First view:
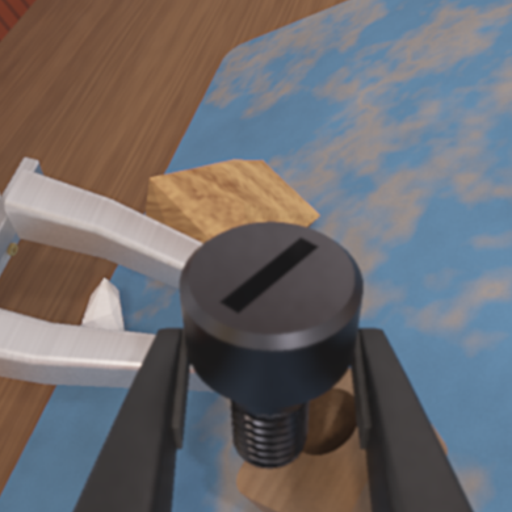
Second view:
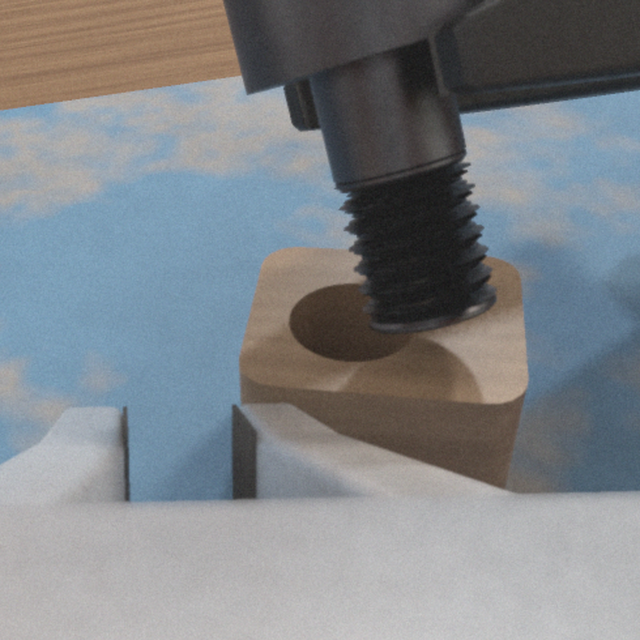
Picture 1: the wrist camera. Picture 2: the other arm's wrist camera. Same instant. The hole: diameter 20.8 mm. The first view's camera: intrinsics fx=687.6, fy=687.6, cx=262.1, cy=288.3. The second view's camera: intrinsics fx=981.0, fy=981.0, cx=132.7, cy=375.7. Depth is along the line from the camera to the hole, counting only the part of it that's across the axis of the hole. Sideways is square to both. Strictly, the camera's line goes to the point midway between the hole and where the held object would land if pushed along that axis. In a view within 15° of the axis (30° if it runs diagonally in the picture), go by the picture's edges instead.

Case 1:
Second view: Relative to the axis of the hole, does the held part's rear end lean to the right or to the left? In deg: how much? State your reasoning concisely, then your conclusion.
Leading end at (432, 315)
30 mm back along its center line: (388, 120)
If it were straight, that would be at (453, 138)
The difference has a component of 65.1 px to the left
At about 7.43 px/mm, that's 65.1 / 7.43 = 8.8 mm
Its rear end leans asin(8.8 / 30) = 17° that way, so its leading end points to the right
So: 17° left

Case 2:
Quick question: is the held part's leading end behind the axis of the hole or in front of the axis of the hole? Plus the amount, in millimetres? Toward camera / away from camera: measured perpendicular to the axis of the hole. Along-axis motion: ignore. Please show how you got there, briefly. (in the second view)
The second view: leading end at (432, 315), hole at (352, 320)
The first view: leading end at (269, 438), hole at (324, 420)
Let g be the gap along the axis, d the offset away from the second view's camera, and s the offset to the right in the second view
s ≈ 12.3 mm
In the second view it looks 1.3 mm out along the axis: 0.78 g + 0.63 d - 0.03 s = 1.3
In the first view it looks 6.1 mm out along the axis: 0.66 g - 0.68 d - 0.3 s = 6.1
Solving: g = 7.7 mm, d = -6.9 mm
So: 6.9 mm in front

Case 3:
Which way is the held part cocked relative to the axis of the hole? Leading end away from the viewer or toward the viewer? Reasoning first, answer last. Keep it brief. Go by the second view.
If it were straight, the held part would be seen about 52° from end-on
It's seen about 77° from end-on
Its rear end leans 77 - 52 = 25° away from the viewer, so its leading end points toward the viewer
So: toward
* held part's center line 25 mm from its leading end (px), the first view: (270, 378)
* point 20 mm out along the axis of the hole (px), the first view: (289, 380)
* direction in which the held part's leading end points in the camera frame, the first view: [0.00, 0.72, 0.69]
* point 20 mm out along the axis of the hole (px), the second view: (357, 218)
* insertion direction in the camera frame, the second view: [0.11, 0.74, 0.66]
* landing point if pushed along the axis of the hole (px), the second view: (427, 353)
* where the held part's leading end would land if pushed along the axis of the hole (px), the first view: (283, 452)

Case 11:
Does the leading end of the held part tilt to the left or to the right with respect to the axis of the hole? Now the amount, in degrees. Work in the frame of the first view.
25° left
